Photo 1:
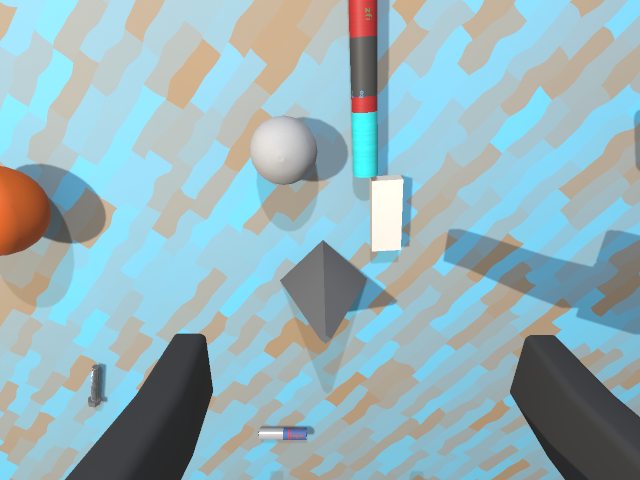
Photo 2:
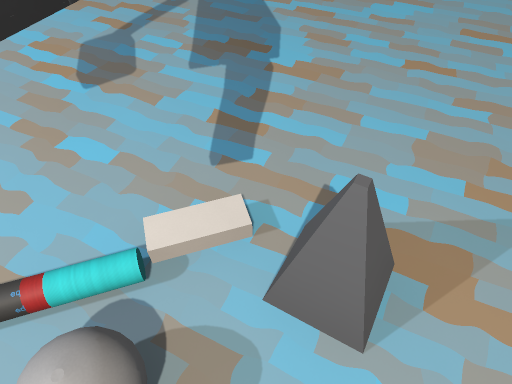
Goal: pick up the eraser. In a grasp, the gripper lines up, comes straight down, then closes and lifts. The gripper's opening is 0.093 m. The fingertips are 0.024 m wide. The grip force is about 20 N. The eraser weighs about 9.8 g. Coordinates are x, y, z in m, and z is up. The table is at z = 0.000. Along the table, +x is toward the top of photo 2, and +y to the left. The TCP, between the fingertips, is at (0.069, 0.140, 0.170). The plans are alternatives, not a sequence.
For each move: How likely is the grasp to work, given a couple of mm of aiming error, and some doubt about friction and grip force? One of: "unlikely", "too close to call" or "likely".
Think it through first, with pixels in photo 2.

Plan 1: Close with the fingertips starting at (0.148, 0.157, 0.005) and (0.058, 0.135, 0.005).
Open fingertips: (169, 170) and (186, 320)
Their height above the table: 0.005 m
Way in: clear.
The fingers overlap it by 0.007 m from their tips.
Width at the pads: 0.021 m
Once gripped, the pads press on it head-on.
Weight: about 9.8 g
Center of mass: (198, 227), 0.012 m horizontally from the middle of where it's gripped
The pads can hold that.
Answer: likely

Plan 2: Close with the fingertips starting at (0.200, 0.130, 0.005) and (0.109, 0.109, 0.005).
Open fingertips: (219, 115) and (248, 221)
Their height above the table: 0.005 m
Way in: a finger hits the eraser at (228, 230).
Answer: unlikely

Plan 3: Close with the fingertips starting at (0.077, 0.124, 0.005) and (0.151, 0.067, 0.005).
Open fingertips: (215, 277) and (318, 163)
Their height above the table: 0.005 m
Way in: clear.
The fingers overlap it by 0.006 m from their tips.
They only catch its edge, so the first finger pushes it aside.
Answer: unlikely

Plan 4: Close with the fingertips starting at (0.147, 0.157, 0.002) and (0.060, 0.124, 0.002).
Open fingertips: (169, 174) and (213, 317)
Their height above the table: 0.002 m
Way in: clear.
The fingers overlap it by 0.009 m from their tips.
Width at the pads: 0.021 m
Once gripped, the pads press on it head-on.
Weight: about 9.8 g
Center of mass: (198, 227), 0.006 m horizontally from the middle of where it's gripped
The pads can hold that.
Answer: likely

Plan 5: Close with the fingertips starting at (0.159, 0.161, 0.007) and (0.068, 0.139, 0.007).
Open fingertips: (164, 154) and (179, 294)
Their height above the table: 0.007 m
Way in: clear.
The fingers overlap it by 0.004 m from their tips.
Width at the pads: 0.022 m
Once gripped, the pads press on it head-on.
Weight: about 9.8 g
Center of mass: (198, 227), 0.013 m horizontally from the middle of where it's gripped
The pads can hold that.
Answer: likely

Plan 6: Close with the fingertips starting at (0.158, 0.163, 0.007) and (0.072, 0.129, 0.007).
Open fingertips: (160, 154) and (201, 287)
Their height above the table: 0.007 m
Way in: clear.
The fingers overlap it by 0.004 m from their tips.
Width at the pads: 0.020 m
Once gripped, the pads press on it head-on.
Weight: about 9.8 g
Center of mass: (198, 227), 0.008 m horizontally from the middle of where it's gripped
The pads can hold that.
Answer: likely
